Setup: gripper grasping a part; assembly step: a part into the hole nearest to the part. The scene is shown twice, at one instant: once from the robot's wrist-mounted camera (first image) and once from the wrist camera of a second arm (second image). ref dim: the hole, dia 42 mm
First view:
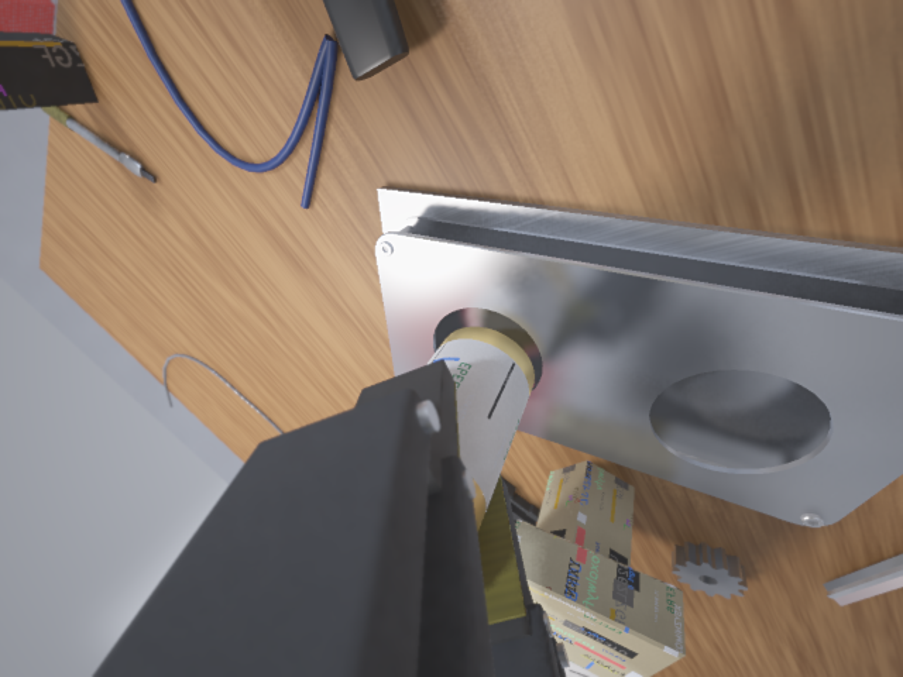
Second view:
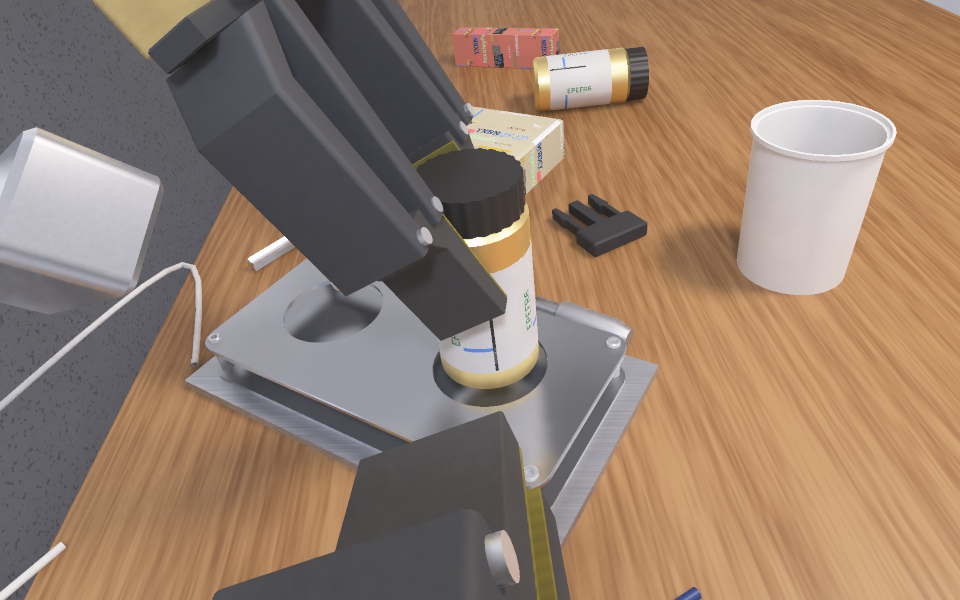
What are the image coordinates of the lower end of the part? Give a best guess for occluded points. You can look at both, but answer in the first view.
(487, 364)

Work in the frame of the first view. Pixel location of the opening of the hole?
(484, 357)

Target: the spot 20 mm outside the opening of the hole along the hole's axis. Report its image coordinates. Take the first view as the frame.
(463, 395)

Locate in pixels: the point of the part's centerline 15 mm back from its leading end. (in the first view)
(472, 392)

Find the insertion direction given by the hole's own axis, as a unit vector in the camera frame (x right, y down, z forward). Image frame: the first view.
[0.41, -0.56, 0.72]

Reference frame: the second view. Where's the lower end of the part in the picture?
(490, 357)

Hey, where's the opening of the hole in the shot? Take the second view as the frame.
(489, 363)

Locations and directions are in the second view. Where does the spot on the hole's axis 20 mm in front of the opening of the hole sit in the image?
(483, 321)

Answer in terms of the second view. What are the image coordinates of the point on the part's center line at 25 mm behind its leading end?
(483, 304)

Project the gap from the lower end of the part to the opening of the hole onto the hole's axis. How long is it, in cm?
0.02 cm

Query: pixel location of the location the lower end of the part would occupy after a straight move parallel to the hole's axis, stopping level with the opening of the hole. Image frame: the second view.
(490, 357)

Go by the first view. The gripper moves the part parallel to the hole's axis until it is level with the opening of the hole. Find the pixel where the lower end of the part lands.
(487, 364)

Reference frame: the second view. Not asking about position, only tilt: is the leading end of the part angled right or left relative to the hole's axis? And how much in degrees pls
0°

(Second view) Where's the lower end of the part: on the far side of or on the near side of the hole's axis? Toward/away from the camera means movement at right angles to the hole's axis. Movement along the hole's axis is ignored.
far side

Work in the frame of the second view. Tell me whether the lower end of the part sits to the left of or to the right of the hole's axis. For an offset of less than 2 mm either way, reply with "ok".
ok
